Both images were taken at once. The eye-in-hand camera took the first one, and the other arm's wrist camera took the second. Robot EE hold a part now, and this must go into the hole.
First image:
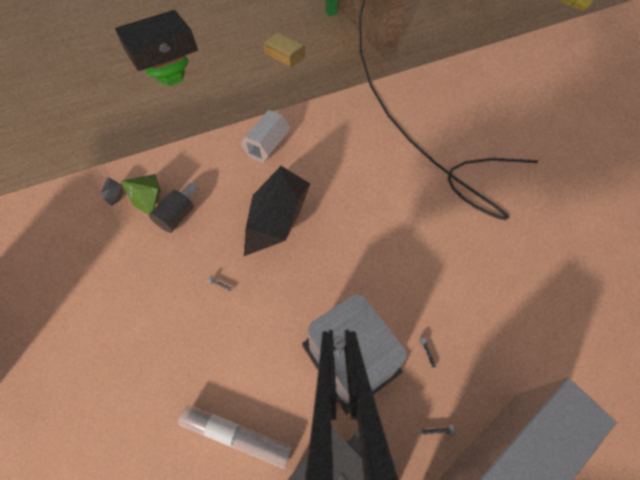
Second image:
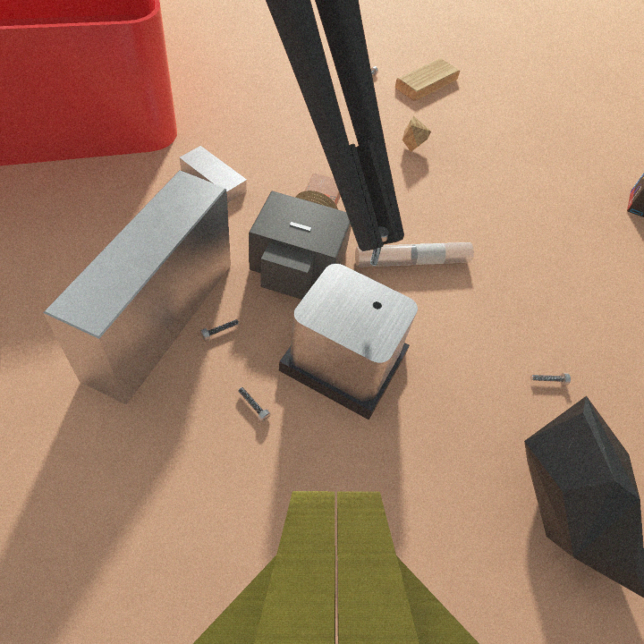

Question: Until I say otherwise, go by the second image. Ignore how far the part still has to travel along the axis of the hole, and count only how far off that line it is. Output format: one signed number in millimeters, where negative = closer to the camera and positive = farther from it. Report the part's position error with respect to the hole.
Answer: 8.7

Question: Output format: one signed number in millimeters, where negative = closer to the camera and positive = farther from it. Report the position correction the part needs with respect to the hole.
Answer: -8.7

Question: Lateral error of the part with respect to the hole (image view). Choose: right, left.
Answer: Left
